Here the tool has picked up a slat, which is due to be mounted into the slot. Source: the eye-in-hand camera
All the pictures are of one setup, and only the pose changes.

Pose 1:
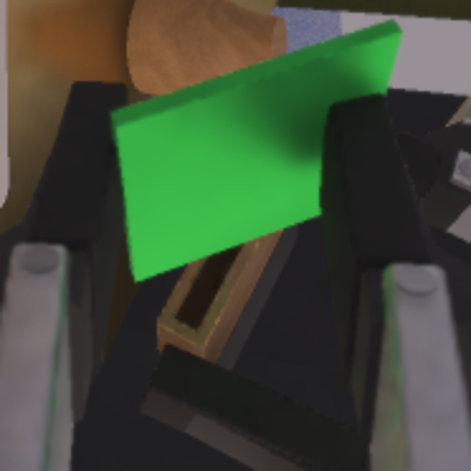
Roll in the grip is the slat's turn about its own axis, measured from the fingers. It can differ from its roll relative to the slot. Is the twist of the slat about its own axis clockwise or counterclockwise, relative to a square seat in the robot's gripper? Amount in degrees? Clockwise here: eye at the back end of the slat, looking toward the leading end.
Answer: counterclockwise, 23.9 degrees
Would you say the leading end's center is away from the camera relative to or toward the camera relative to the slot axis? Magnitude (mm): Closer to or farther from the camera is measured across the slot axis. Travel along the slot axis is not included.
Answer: toward, 7.7 mm
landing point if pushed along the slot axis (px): [243, 259]
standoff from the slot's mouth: 11.2 mm

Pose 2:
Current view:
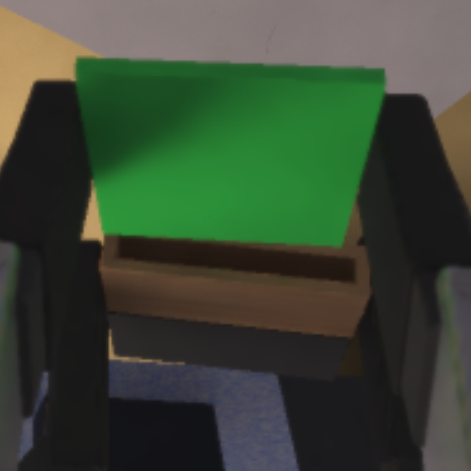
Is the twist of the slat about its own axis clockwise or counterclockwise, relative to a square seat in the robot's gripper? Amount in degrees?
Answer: 0.0 degrees
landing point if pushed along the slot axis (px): [219, 255]
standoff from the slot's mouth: 10.4 mm

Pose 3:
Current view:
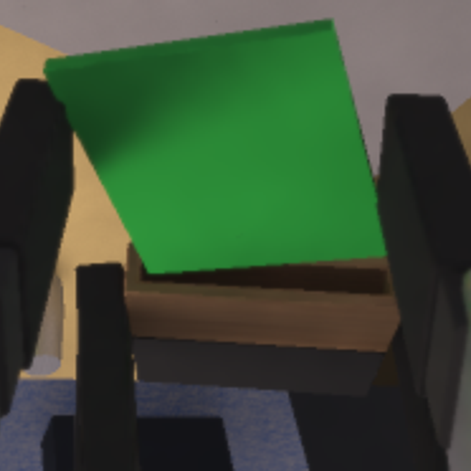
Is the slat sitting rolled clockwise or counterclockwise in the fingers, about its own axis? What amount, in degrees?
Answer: clockwise, 1.4 degrees
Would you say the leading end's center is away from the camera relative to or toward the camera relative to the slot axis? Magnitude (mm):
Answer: toward, 0.3 mm
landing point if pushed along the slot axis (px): [264, 275]
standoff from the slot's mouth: 7.7 mm

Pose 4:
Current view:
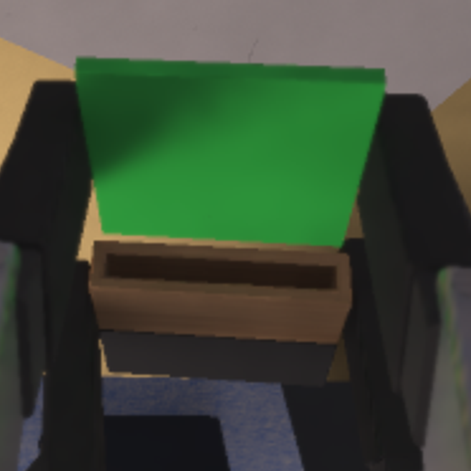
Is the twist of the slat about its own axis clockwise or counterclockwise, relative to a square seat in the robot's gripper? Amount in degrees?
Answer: 0.0 degrees
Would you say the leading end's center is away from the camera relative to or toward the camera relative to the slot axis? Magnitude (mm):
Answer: 0.0 mm
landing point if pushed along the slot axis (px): [219, 270]
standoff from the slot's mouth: 17.3 mm

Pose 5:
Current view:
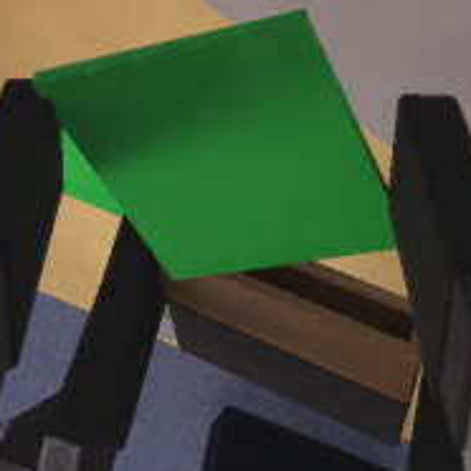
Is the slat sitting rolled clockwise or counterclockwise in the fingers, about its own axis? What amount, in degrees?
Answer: clockwise, 2.5 degrees
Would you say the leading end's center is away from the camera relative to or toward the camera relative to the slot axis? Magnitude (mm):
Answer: away, 0.1 mm
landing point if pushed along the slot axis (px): [287, 277]
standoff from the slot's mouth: 8.3 mm

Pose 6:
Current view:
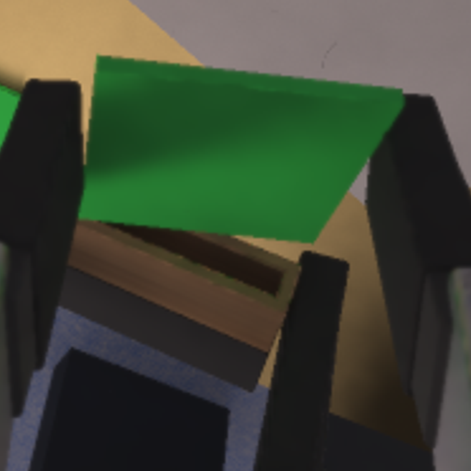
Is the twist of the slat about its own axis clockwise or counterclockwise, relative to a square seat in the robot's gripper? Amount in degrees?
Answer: clockwise, 0.2 degrees
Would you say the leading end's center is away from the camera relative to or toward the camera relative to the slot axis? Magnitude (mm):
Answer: away, 1.0 mm
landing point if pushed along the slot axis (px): [194, 234]
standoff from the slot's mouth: 4.6 mm

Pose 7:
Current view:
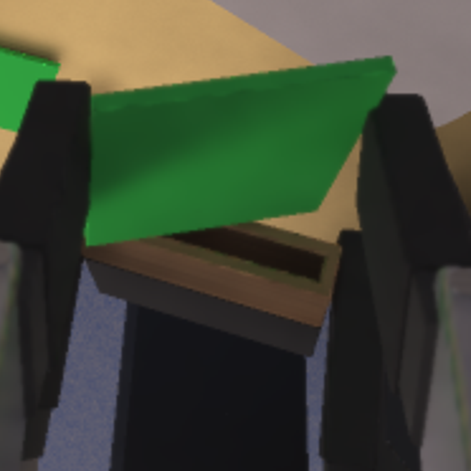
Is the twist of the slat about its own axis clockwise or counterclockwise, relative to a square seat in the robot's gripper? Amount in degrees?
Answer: counterclockwise, 14.2 degrees
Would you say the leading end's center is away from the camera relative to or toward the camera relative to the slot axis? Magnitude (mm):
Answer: away, 1.0 mm
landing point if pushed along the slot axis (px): [202, 227]
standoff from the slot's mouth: 3.4 mm

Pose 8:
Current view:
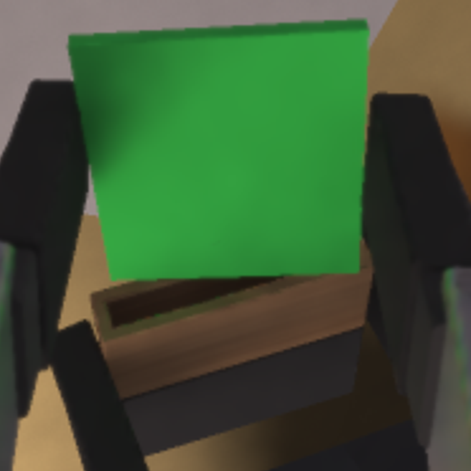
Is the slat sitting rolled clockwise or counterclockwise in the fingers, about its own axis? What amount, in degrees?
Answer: counterclockwise, 2.8 degrees
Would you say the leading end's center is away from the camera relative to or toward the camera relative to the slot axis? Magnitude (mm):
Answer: toward, 0.4 mm
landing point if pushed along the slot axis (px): [233, 280]
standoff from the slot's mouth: 3.1 mm
